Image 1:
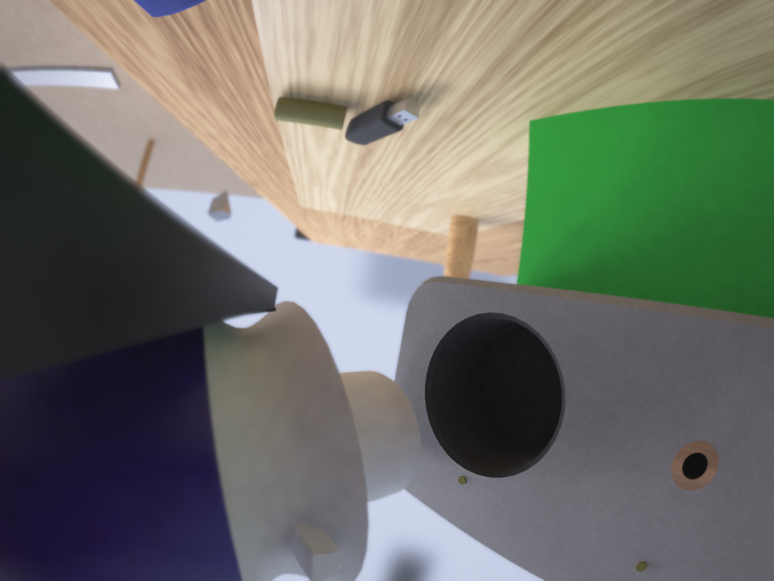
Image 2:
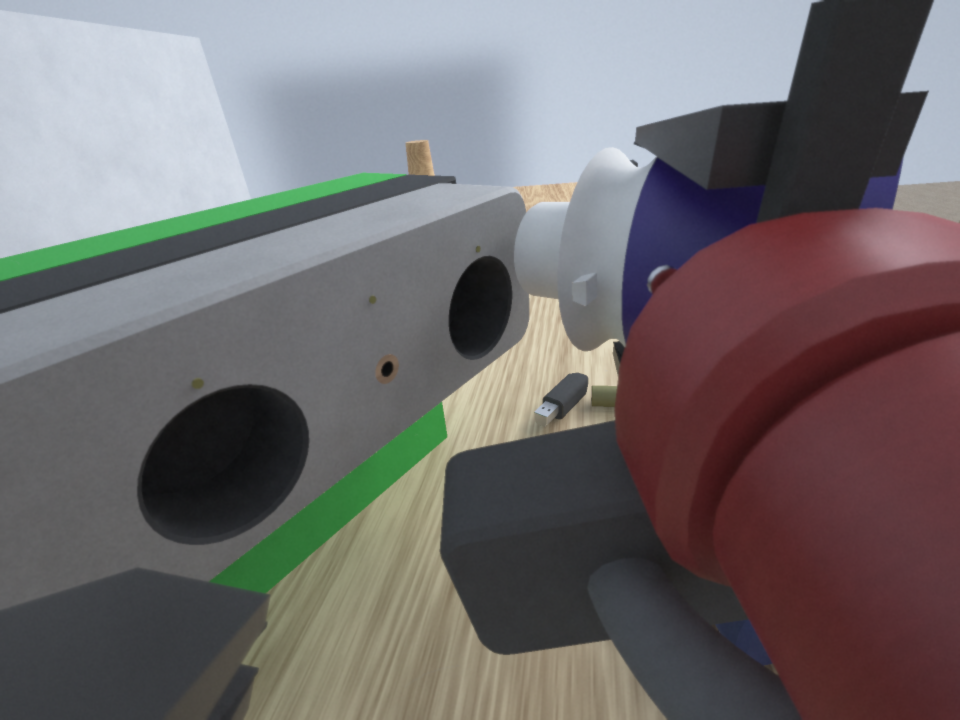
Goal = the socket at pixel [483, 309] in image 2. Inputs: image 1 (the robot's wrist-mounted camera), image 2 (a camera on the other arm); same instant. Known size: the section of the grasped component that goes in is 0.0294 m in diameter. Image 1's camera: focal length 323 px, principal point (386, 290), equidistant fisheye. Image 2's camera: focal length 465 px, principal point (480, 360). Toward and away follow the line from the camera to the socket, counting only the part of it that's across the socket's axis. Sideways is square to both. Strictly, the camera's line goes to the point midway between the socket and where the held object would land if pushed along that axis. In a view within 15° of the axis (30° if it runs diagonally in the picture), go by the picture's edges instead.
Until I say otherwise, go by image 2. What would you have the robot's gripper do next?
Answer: Swing the grasped component's tail end 3° down in the image, pivoting on its tip. Shift the grasped component 21.6 mm down in the image and 11.2 mm toward the camera. Then guide it straight in.
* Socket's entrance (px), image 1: (485, 397)
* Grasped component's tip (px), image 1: (379, 432)
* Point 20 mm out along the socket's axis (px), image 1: (412, 411)
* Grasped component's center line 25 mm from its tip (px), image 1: (274, 449)
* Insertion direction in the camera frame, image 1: [0.78, 0.12, 0.62]
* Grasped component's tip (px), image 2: (537, 249)
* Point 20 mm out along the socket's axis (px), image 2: (536, 321)
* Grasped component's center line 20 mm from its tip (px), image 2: (596, 254)
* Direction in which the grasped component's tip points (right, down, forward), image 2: [-0.80, -0.20, 0.57]
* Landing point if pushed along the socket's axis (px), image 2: (513, 246)
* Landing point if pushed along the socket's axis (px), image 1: (408, 426)

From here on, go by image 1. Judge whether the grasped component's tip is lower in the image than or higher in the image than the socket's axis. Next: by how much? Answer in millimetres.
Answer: 2.7 mm lower
